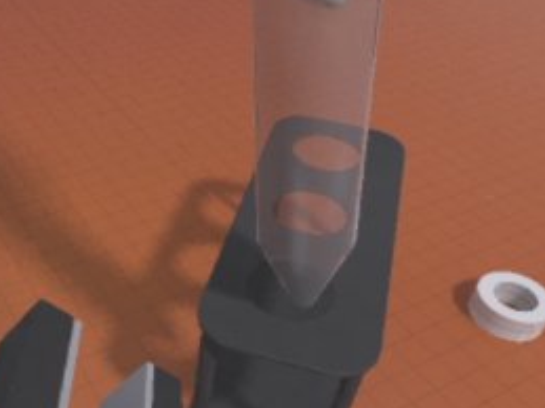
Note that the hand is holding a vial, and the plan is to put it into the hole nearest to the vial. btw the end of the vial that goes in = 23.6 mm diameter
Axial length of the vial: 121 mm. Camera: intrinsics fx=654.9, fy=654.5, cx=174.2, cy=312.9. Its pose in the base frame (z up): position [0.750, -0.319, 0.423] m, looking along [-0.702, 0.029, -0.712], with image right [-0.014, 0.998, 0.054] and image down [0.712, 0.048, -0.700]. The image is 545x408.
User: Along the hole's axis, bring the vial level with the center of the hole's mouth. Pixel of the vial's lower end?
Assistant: [299, 311]
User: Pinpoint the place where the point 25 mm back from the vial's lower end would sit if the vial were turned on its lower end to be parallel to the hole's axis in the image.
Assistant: [323, 224]
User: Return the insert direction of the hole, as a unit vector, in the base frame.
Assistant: [0.00, 0.00, -1.00]
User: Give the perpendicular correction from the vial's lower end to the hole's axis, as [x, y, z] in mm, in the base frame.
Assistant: [-9.6, -2.2, 0.0]
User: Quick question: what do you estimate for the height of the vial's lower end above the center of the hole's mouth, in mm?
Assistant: 4
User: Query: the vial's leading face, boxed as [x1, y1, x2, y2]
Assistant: [291, 292, 314, 307]
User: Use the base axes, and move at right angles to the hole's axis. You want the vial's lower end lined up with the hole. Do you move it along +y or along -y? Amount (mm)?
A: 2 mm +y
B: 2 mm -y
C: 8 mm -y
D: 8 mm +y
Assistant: B
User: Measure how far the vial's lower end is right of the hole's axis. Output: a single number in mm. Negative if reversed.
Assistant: +5
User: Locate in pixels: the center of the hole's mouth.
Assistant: [287, 286]
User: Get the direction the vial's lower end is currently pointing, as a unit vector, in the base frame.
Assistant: [0.04, 0.16, -0.99]
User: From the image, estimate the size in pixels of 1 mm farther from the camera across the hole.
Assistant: 2.4
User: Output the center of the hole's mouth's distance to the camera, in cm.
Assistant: 18.5 cm
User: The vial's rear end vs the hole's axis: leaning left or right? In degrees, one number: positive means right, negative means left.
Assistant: -9.3
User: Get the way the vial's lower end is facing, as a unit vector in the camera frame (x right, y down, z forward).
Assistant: [0.10, 0.72, 0.68]
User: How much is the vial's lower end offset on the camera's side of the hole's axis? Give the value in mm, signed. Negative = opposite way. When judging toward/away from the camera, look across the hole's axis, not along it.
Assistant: +9
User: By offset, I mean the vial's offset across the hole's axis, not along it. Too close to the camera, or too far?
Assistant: Too close.
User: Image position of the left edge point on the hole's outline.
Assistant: [245, 276]
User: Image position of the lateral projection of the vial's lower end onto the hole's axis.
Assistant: [290, 275]
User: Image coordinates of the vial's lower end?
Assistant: [303, 300]
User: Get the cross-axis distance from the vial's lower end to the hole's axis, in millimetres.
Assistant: 10
